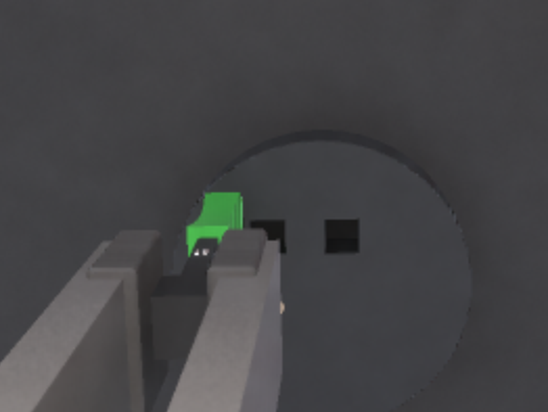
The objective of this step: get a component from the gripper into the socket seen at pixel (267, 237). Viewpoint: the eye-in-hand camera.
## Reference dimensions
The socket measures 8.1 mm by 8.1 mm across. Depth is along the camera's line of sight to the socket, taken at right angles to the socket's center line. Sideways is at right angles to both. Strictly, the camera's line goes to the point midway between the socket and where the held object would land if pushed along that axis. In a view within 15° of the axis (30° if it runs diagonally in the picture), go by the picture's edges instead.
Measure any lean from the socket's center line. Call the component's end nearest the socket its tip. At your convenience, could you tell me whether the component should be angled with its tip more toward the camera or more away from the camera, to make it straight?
Toward
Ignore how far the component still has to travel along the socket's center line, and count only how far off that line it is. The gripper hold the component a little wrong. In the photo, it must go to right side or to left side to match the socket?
Right side
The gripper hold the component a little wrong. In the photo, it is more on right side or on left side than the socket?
Left side
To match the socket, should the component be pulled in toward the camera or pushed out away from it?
Pushed out
